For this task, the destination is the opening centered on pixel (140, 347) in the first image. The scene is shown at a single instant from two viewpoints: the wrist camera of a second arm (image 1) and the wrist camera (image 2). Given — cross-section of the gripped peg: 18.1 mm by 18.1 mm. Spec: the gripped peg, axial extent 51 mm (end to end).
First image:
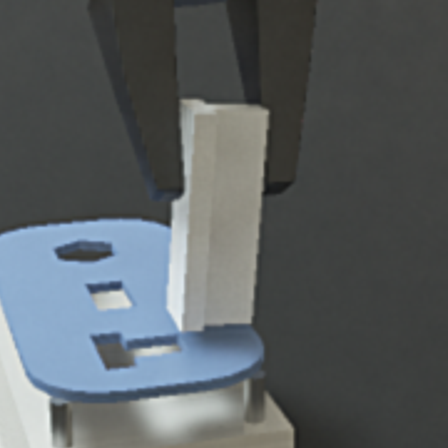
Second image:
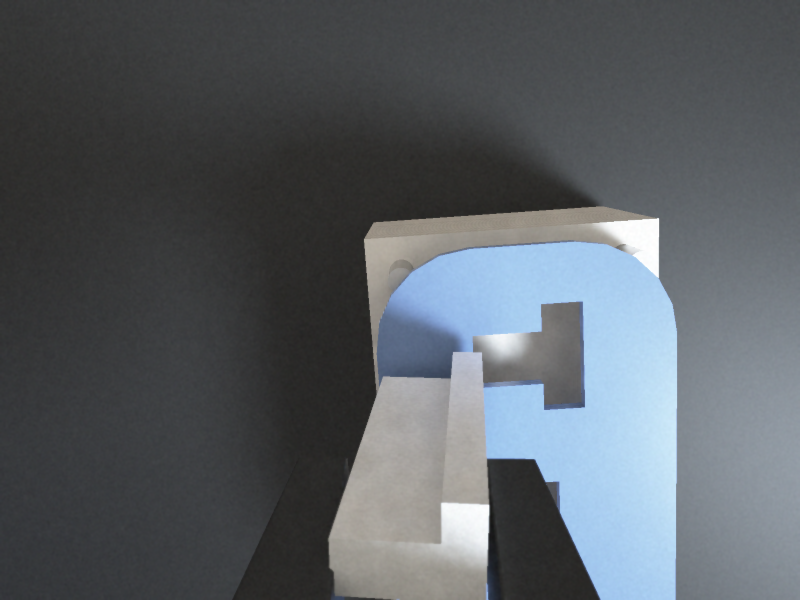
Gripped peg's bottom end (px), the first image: (211, 319)
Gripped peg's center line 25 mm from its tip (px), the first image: (218, 218)
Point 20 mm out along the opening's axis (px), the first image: (138, 267)
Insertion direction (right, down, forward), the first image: [0.02, 0.92, 0.39]
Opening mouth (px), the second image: (528, 358)
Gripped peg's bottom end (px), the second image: (431, 397)
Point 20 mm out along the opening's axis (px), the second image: (550, 393)
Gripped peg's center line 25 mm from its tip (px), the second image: (422, 462)
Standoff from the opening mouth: 2.7 mm
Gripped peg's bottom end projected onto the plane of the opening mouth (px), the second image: (431, 392)
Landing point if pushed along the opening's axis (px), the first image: (211, 329)
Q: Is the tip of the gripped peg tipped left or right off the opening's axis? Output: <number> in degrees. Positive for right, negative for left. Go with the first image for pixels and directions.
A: -4
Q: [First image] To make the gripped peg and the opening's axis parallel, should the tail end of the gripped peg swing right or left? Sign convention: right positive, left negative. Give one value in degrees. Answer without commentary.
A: -4
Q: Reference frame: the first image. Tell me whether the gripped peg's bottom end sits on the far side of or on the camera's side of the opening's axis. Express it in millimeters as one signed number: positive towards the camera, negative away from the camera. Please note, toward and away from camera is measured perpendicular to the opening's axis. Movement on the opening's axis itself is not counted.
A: -9.8
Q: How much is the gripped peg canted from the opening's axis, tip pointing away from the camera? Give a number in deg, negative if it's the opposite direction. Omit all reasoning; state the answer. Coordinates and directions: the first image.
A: -5
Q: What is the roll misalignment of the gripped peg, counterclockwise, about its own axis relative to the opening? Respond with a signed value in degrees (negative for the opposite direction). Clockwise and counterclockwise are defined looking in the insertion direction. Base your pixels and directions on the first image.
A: -4
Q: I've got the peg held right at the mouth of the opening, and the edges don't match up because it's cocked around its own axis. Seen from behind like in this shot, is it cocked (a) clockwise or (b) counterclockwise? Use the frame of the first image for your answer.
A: a
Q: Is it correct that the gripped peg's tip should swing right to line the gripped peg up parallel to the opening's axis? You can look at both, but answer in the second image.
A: No
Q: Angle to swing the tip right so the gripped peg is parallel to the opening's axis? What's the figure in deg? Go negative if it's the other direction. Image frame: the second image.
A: -6
